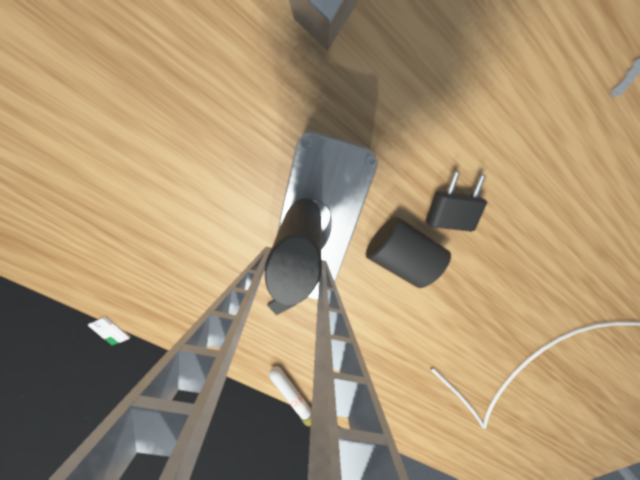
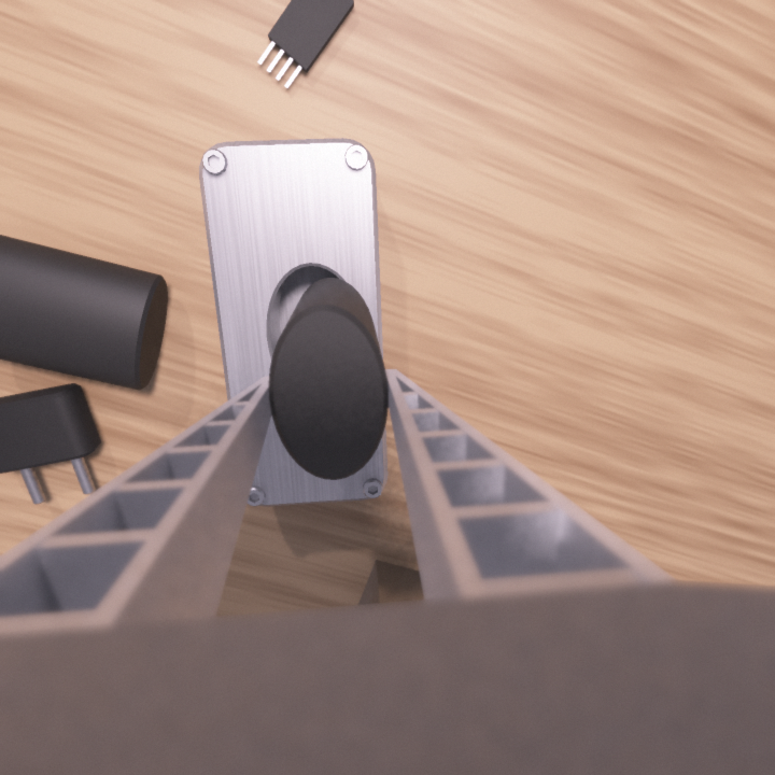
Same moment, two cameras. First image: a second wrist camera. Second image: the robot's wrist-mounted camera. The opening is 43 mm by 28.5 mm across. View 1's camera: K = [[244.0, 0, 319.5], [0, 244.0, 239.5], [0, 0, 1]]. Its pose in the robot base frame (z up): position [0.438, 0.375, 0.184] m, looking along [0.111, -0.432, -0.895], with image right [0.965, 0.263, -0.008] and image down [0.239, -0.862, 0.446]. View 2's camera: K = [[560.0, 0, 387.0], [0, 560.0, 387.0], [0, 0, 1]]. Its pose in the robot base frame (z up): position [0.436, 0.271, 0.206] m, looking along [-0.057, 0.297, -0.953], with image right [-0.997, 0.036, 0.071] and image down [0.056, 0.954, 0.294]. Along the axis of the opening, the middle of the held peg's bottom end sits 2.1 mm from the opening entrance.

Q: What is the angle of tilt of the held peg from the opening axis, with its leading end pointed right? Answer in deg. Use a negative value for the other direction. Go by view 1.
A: 0

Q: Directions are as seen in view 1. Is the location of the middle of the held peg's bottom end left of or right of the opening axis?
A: Left

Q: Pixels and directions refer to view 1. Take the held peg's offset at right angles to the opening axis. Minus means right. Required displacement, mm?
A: -5.5 mm

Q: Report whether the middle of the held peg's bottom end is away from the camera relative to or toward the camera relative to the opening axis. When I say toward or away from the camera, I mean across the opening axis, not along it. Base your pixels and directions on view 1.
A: Toward

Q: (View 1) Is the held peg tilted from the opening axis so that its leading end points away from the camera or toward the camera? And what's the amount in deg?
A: 0 degrees
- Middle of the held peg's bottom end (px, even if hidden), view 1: (301, 226)
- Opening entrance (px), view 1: (309, 230)
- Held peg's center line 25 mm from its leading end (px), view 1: (298, 244)
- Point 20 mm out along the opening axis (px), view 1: (307, 243)
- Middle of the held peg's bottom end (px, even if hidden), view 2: (334, 343)
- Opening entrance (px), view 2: (315, 335)
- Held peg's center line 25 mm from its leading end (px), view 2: (332, 363)
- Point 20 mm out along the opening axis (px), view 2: (311, 350)
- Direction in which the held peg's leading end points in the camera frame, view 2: [-0.07, -0.29, 0.95]
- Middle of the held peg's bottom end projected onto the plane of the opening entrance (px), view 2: (334, 341)
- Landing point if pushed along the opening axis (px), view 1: (301, 225)

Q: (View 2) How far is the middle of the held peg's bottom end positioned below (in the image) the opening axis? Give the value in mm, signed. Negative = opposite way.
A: 2.0

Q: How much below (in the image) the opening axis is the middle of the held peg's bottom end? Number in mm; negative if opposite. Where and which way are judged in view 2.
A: 2.0

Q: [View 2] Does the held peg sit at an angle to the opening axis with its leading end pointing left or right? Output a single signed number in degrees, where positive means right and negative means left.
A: 0
